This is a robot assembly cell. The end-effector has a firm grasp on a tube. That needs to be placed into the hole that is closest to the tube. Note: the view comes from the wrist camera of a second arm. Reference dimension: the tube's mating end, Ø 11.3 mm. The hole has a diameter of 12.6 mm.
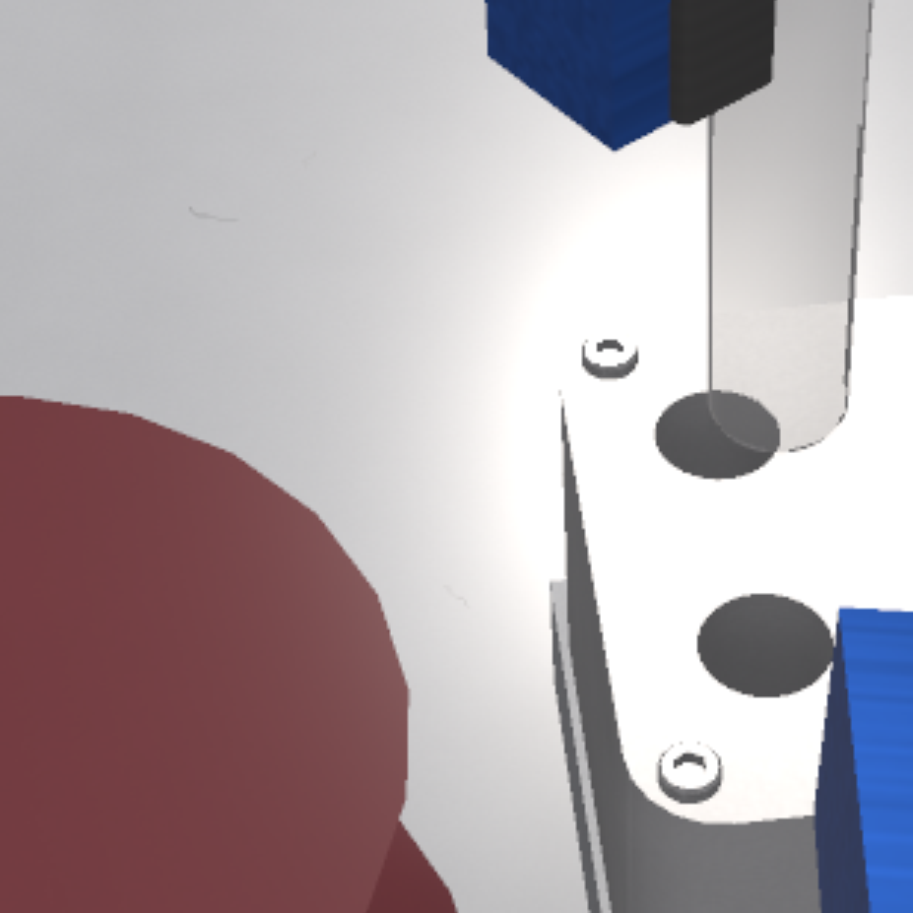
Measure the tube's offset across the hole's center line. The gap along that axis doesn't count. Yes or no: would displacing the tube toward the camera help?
No
